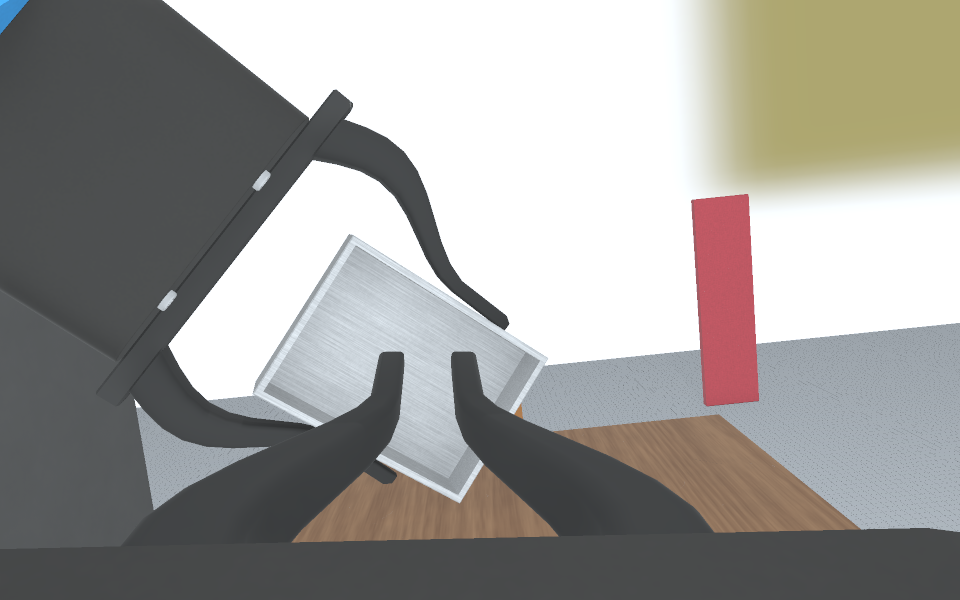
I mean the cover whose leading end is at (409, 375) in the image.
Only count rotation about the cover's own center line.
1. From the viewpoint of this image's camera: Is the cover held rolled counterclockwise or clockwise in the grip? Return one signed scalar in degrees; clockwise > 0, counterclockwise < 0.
-5.1
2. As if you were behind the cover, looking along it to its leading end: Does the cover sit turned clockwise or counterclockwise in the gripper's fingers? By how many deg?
clockwise, 5.1°
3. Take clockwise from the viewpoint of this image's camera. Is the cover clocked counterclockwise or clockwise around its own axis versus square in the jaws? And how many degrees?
counterclockwise, 5.1°
